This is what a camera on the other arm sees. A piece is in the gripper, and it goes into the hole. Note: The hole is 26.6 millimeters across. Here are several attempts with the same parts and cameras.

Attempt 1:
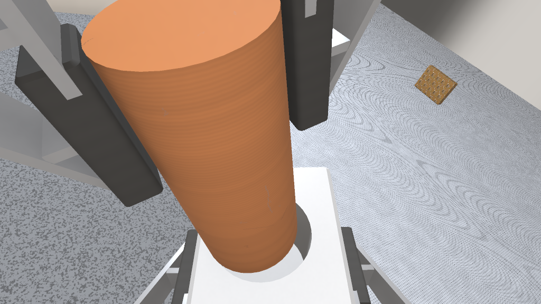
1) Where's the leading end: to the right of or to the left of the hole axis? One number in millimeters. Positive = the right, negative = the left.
-2.6
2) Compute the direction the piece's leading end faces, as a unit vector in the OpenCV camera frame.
[0.10, 0.65, 0.76]

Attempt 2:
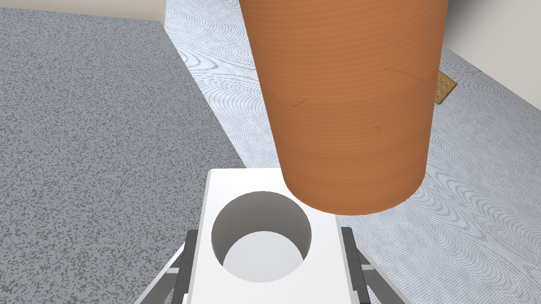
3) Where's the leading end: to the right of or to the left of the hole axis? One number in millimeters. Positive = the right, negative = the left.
17.1
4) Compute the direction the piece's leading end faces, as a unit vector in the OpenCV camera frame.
[0.21, 0.77, 0.60]

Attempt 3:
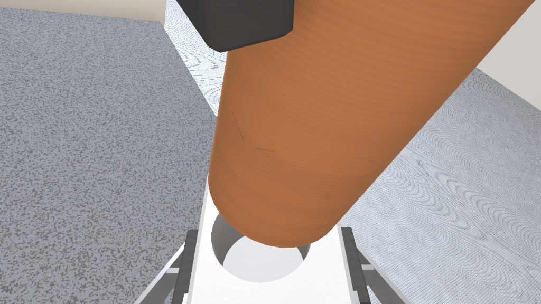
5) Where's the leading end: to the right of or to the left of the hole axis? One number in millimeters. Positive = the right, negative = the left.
3.7
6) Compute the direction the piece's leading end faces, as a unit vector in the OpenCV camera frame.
[-0.24, 0.63, 0.74]
